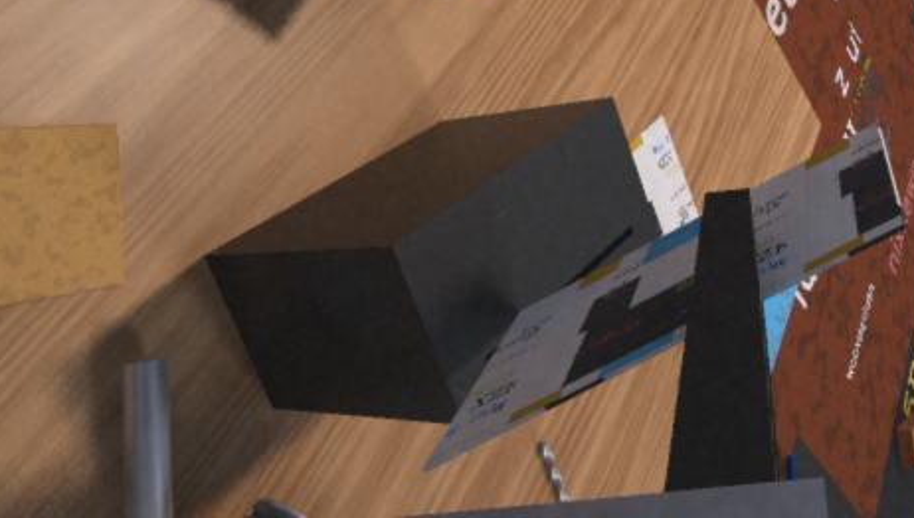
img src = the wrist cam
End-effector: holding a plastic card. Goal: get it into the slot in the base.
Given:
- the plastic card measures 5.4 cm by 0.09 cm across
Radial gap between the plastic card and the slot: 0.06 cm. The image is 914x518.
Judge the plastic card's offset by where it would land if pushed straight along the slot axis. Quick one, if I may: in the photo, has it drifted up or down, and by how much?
Down, 18.3 mm
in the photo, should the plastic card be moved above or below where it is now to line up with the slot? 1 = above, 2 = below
1
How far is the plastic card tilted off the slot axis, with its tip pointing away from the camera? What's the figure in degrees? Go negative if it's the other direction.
-13
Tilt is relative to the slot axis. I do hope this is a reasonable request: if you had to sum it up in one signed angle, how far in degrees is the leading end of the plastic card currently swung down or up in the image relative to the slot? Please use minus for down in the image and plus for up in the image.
-26°
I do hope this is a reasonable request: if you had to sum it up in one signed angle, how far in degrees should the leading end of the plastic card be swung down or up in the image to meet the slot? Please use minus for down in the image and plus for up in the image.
+26°
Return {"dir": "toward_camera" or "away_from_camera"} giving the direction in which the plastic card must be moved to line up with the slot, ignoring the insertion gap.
{"dir": "away_from_camera"}
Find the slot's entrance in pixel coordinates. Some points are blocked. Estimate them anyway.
(567, 288)
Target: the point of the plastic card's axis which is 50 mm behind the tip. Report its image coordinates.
(710, 260)
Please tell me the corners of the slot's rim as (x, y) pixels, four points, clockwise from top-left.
(486, 356), (630, 226), (633, 233), (489, 365)
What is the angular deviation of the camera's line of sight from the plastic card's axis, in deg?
60 deg
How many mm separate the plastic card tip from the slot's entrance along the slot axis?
11.3 mm
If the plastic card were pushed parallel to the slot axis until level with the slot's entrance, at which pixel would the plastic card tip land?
(436, 378)
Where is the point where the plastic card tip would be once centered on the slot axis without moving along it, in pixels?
(606, 288)
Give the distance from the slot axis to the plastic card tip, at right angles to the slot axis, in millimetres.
40.1 mm
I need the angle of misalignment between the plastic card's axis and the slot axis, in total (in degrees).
29 deg
